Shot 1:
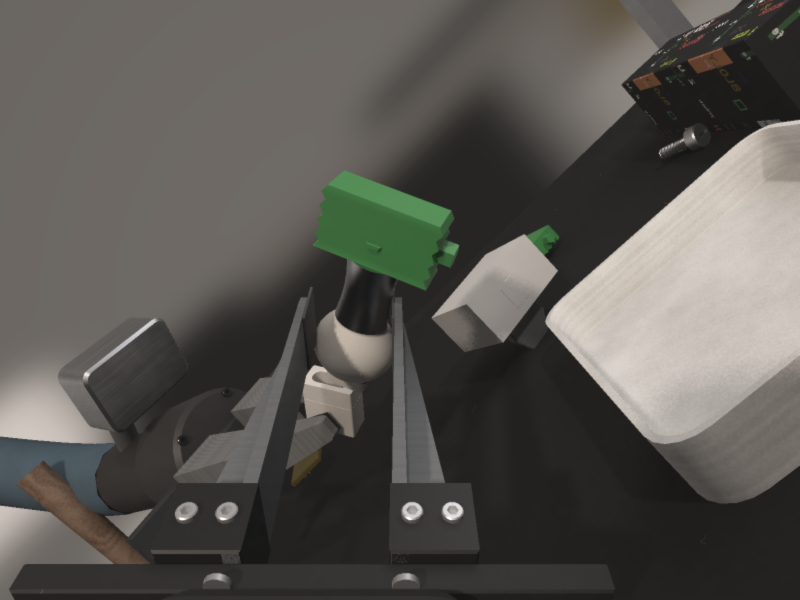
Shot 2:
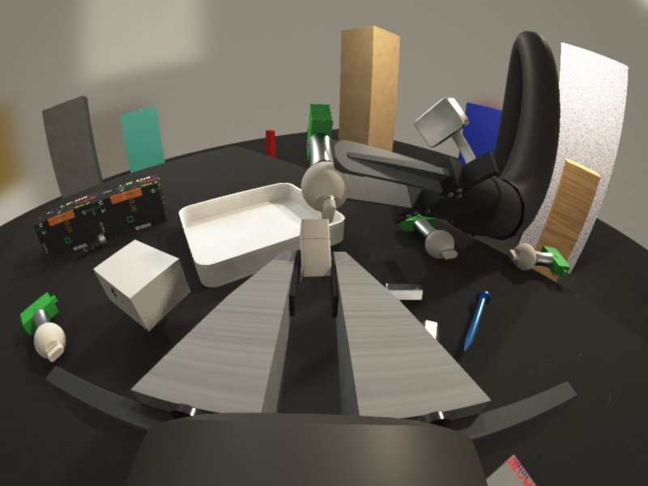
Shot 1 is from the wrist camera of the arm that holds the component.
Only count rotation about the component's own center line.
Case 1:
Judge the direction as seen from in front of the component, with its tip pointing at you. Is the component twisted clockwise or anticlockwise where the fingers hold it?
anticlockwise
